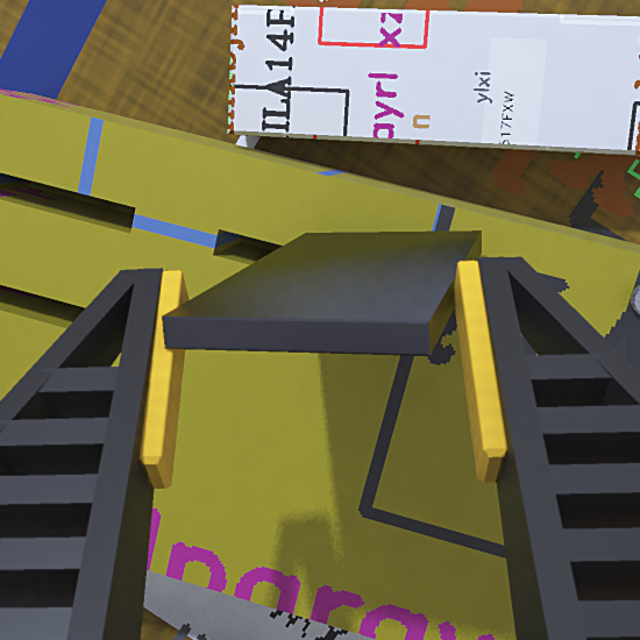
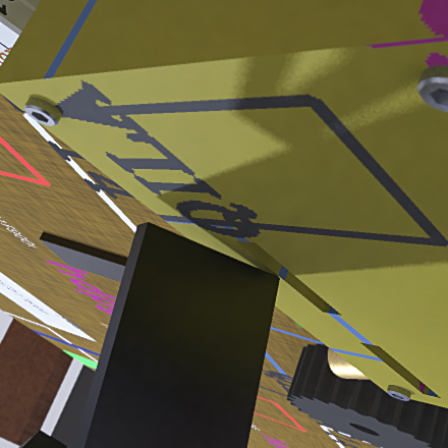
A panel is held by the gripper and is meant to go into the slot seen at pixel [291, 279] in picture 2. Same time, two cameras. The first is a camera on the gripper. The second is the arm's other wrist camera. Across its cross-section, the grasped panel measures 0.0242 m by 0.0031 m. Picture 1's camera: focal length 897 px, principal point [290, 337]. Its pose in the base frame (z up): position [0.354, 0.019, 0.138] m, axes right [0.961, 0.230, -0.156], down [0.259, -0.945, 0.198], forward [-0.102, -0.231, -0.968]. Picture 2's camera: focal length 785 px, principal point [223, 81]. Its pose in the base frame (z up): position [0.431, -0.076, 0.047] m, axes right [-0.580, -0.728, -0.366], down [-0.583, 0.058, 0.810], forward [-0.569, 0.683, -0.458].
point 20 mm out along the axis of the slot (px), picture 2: [244, 411]
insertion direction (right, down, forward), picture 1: [0.16, -0.20, 0.97]
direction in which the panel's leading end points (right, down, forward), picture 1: [0.29, -0.26, 0.92]
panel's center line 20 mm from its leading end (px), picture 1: [360, 271]
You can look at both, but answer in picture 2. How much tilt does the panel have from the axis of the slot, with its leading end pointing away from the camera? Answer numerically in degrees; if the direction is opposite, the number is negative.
-0.7
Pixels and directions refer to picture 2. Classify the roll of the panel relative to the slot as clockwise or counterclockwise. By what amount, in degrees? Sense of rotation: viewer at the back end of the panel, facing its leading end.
15.9° counterclockwise
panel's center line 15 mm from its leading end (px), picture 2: [186, 354]
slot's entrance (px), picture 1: [299, 264]
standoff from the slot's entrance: 1.8 mm
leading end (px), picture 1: [391, 242]
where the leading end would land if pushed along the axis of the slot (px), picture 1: [392, 241]
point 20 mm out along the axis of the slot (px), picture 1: [275, 283]
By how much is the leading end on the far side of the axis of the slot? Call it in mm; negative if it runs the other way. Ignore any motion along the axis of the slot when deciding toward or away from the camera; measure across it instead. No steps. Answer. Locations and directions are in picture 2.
-4.4
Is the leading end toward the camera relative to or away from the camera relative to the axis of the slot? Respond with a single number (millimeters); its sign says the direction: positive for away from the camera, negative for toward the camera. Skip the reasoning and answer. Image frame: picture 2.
-4.4
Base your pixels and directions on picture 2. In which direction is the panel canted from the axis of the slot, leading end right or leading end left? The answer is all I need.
left
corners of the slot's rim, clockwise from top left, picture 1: [218, 229], [388, 273], [381, 299], [212, 255]
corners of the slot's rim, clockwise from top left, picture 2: [235, 240], [255, 242], [342, 315], [322, 312]
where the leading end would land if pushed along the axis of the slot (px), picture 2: [216, 240]
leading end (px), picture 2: [211, 251]
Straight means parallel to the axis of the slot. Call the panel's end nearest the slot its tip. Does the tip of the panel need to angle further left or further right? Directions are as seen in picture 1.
Further left
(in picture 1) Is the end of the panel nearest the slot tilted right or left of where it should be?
right
